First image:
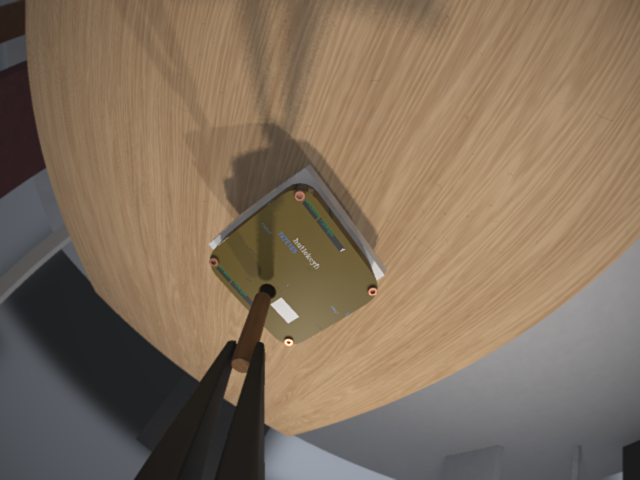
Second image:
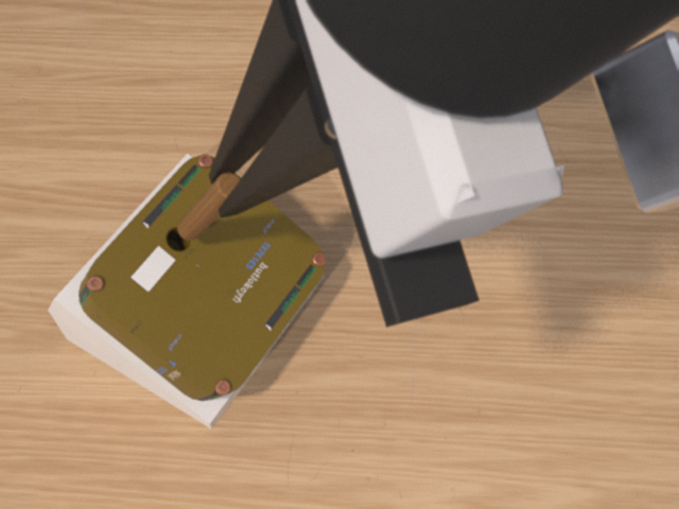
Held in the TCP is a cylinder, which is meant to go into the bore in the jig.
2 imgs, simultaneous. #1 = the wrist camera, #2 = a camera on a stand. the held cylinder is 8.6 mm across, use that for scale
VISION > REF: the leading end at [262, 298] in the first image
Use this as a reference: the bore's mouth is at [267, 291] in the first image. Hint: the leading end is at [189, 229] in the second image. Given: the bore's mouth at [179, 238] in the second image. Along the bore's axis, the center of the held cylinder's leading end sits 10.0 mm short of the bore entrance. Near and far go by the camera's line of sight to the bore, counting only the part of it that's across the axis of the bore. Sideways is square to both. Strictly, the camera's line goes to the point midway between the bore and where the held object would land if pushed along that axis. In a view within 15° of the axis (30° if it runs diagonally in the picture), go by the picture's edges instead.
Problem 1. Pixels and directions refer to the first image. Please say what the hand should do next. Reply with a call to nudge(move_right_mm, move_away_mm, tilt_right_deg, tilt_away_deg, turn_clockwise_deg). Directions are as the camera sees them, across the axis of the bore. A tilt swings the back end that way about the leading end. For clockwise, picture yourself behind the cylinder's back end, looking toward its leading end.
nudge(1.0, 1.0, 0, 0, 0)
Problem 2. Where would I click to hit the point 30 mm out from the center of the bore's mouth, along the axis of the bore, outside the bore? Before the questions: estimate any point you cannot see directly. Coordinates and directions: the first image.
[257, 323]
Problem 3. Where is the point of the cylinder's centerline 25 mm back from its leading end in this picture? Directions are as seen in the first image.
[253, 326]
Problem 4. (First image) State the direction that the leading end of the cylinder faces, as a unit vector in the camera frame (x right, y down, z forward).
[0.00, -0.33, 0.95]
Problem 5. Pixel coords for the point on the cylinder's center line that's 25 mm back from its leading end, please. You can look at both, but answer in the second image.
[207, 209]
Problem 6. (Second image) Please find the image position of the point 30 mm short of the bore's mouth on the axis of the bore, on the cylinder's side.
[200, 215]
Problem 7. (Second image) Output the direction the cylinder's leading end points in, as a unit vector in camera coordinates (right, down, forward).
[-0.41, 0.25, 0.88]
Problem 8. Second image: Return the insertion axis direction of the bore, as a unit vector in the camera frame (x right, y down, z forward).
[-0.40, 0.25, 0.88]
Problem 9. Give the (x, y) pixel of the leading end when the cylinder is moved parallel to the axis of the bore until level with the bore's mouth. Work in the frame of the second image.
[182, 236]
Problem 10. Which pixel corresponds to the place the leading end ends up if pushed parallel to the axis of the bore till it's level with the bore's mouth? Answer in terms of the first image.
[266, 289]
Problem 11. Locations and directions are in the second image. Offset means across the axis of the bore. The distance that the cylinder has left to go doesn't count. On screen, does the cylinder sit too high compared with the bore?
Yes
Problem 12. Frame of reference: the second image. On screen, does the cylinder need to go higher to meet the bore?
No
